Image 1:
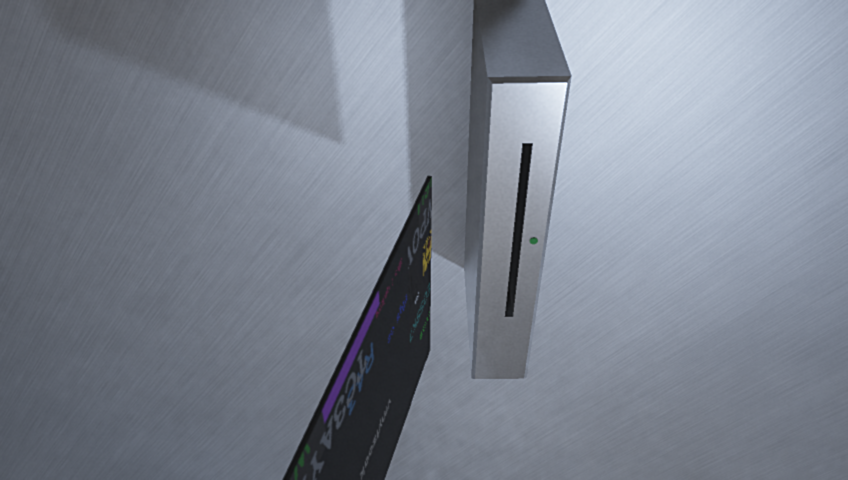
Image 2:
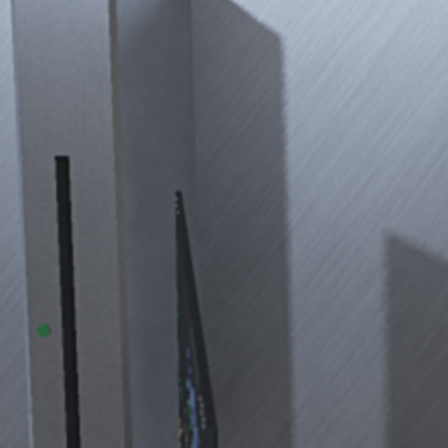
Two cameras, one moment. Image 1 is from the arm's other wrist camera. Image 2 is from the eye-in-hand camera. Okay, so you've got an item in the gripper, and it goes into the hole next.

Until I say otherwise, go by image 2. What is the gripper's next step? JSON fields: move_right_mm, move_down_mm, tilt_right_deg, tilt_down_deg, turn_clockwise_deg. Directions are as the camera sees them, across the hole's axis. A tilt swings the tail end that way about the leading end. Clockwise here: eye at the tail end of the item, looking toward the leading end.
{"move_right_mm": -21.1, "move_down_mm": -2.1, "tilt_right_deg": -16, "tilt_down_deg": 0, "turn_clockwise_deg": -1}
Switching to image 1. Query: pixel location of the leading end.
(429, 273)
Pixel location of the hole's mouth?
(517, 240)
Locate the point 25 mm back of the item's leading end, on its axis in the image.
(394, 360)
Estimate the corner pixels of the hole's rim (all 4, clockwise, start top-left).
(522, 143), (532, 143), (513, 316), (504, 316)
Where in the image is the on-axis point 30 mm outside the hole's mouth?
(532, 338)
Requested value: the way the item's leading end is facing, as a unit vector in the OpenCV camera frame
[0.28, -0.64, 0.71]
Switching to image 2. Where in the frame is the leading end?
(181, 373)
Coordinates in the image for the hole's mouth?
(69, 329)
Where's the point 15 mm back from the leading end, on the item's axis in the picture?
(184, 413)
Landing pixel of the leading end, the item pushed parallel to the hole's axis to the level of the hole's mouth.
(202, 342)
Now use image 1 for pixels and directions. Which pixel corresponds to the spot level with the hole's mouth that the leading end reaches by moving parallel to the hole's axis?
(429, 234)
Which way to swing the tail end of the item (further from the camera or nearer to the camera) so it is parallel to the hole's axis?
further
